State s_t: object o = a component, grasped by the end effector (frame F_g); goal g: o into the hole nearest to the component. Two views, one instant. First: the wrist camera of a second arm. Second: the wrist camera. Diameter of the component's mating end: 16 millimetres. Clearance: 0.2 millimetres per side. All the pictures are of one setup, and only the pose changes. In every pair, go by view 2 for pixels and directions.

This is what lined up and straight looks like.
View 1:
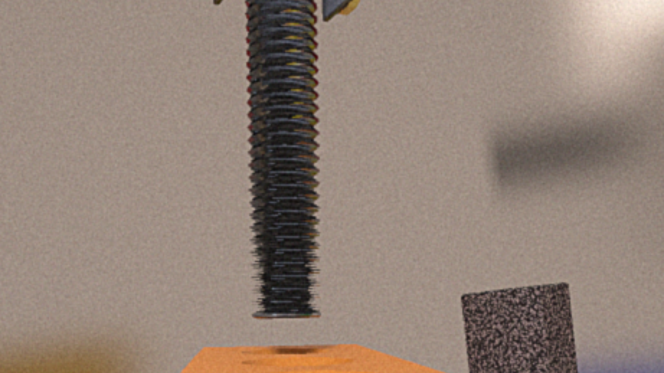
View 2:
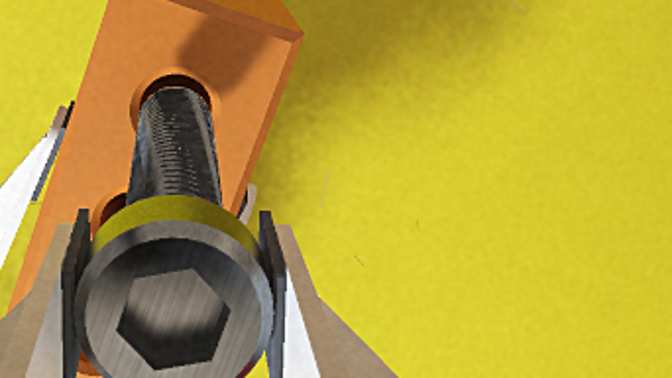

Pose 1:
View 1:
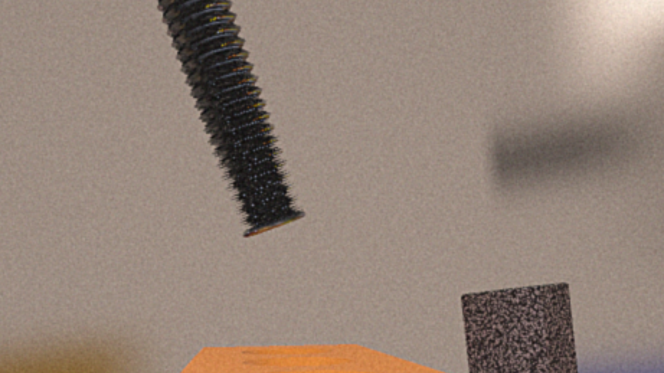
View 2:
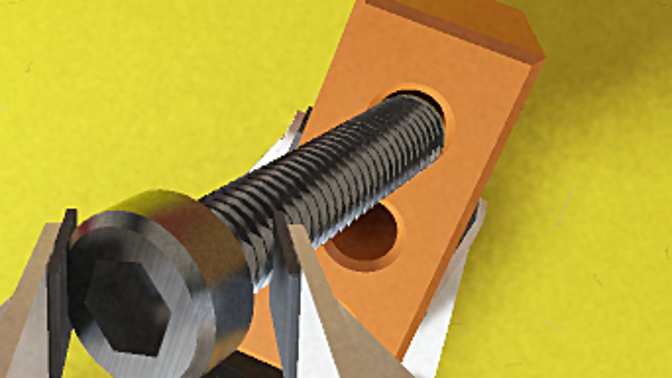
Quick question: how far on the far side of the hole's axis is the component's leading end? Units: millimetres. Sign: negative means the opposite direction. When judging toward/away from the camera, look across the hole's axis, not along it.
-6.9
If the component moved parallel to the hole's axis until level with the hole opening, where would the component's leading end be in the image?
(412, 97)
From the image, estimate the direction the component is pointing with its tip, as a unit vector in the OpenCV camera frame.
[0.58, -0.21, 0.79]

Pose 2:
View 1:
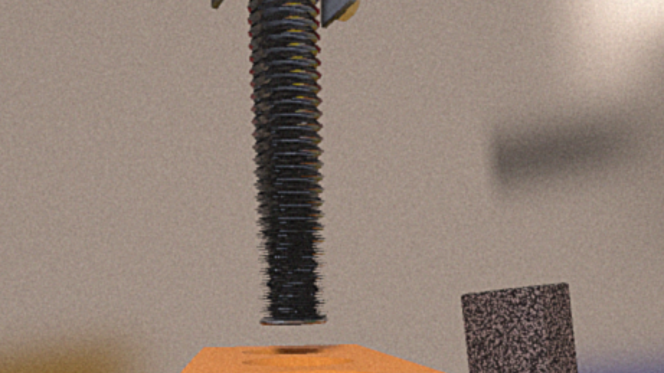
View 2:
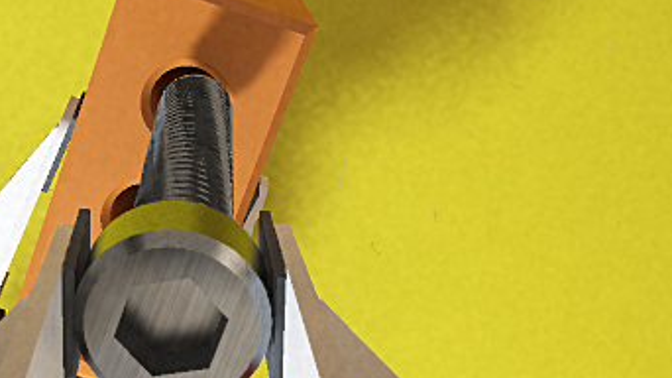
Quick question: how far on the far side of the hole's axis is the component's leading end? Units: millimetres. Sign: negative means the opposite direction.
-0.9
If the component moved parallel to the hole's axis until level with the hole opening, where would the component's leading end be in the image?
(195, 100)
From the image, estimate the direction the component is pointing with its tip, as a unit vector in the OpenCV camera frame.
[0.06, -0.27, 0.96]

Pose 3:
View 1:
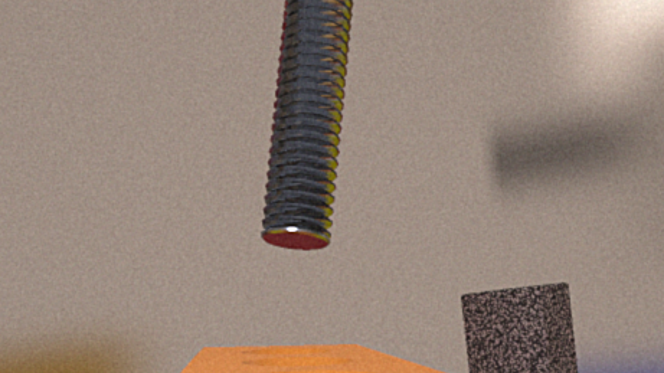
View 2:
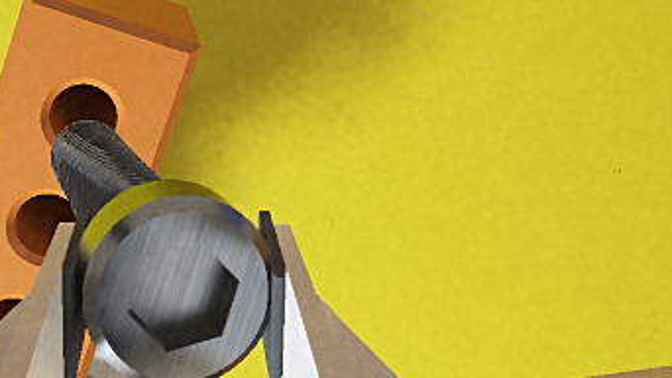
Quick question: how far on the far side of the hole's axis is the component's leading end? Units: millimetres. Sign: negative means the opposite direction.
+1.2
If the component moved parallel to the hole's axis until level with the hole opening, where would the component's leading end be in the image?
(90, 125)
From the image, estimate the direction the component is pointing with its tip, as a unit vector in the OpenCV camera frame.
[-0.21, -0.12, 0.97]

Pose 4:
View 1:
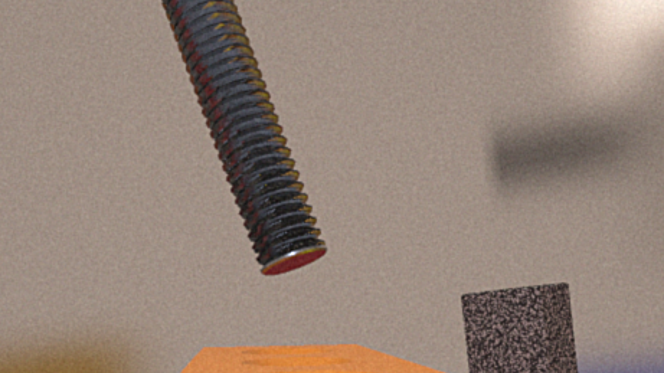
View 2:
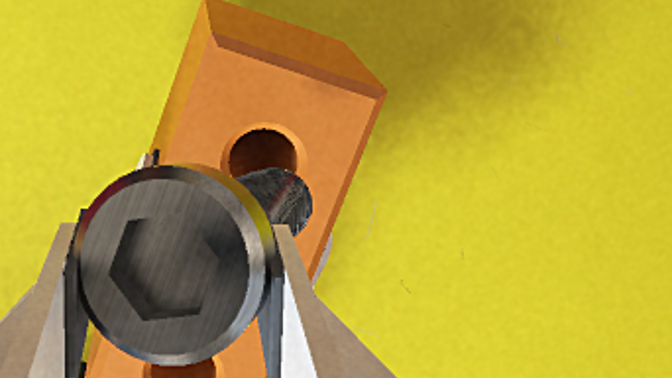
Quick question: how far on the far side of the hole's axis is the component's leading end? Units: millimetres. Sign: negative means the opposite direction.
+2.8
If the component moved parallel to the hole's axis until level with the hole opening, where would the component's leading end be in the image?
(268, 175)
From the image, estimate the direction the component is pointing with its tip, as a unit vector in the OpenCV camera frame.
[0.26, 0.03, 0.97]
